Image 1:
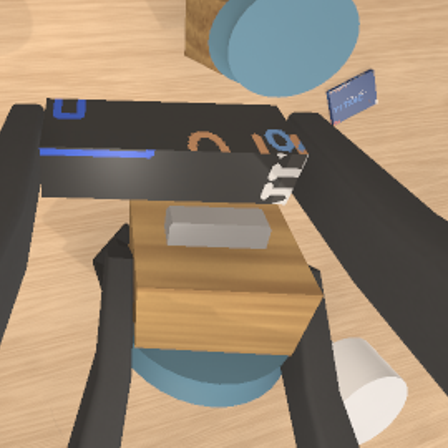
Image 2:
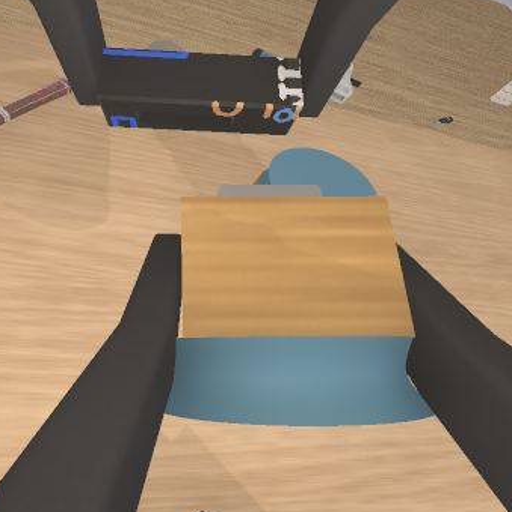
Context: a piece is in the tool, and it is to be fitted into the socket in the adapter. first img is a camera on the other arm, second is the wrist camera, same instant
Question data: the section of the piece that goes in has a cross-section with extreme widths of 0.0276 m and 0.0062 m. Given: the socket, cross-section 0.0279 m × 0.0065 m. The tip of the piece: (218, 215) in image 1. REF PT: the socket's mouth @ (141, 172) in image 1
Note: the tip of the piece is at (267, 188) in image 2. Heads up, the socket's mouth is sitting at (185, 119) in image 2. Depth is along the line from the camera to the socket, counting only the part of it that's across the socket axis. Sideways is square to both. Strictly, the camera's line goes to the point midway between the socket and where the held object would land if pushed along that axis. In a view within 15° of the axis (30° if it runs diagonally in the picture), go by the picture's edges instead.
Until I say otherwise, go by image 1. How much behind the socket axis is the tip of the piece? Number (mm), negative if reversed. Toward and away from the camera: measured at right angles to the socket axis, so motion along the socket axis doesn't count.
11.2
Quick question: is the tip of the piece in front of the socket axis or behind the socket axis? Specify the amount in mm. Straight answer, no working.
11.2 mm behind
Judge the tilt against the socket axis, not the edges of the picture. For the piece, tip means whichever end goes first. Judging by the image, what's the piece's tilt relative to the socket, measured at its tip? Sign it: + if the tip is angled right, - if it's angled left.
-4°
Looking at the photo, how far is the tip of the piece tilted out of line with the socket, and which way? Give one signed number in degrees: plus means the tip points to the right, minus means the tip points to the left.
-4°
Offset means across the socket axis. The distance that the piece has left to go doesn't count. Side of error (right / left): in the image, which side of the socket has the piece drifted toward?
Right
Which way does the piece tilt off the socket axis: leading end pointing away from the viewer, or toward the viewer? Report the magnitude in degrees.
4 degrees away
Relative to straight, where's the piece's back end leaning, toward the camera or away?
It's leaning toward the camera.
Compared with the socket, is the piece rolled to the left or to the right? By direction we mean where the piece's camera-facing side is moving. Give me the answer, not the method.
Left
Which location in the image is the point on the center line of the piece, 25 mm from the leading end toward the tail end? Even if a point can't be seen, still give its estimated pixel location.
(206, 272)
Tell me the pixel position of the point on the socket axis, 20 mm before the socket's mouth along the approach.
(133, 222)
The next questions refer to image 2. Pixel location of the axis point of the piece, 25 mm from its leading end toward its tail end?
(276, 279)
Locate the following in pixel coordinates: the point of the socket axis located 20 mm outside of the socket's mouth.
(181, 183)
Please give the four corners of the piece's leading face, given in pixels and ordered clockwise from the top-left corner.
(221, 184), (317, 184), (311, 193), (219, 193)
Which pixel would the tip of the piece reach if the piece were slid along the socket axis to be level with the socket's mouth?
(265, 128)
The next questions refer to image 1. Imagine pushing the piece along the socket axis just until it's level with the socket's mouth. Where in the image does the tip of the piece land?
(233, 167)
